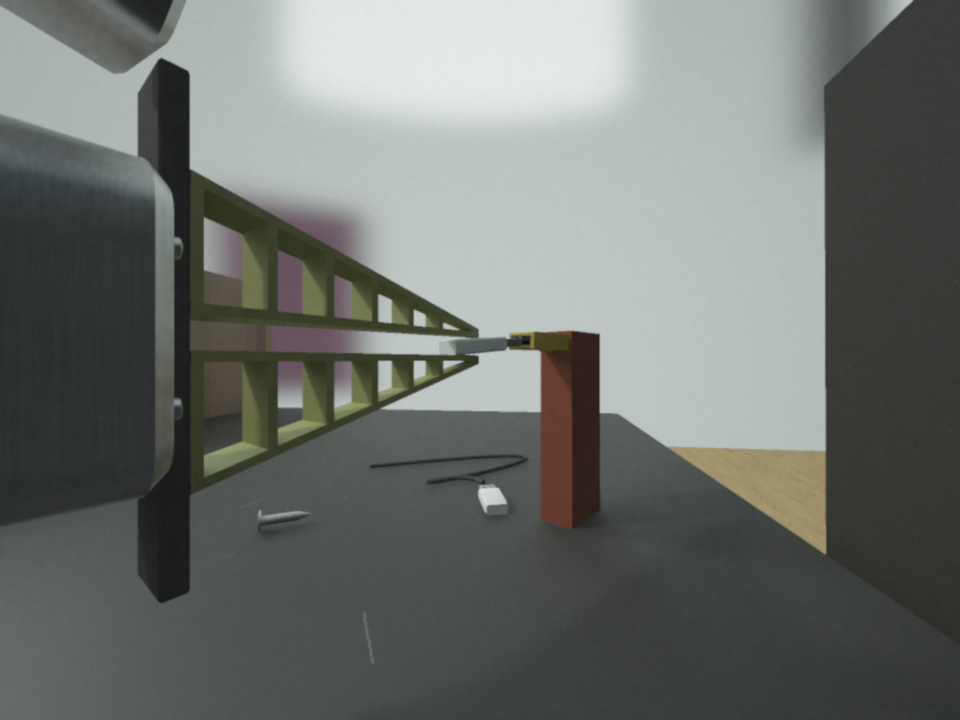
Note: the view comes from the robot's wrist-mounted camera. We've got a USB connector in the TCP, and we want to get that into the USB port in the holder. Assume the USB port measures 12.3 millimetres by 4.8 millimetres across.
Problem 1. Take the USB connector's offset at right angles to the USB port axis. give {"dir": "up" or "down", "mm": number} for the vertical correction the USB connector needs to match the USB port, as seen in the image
{"dir": "up", "mm": 1}
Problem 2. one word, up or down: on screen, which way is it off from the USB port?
down
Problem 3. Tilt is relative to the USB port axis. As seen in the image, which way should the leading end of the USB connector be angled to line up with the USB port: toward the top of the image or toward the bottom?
bottom
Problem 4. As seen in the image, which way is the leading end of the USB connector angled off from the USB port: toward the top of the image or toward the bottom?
top
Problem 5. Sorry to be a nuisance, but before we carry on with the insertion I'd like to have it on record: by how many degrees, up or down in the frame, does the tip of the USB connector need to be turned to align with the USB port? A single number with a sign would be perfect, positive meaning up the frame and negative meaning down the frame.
-6°
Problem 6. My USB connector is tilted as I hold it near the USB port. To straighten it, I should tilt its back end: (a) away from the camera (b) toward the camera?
b
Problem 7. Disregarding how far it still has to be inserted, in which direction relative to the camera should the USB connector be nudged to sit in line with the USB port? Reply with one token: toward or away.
toward
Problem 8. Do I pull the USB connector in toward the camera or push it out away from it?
Pull it in toward the camera, 3 mm.
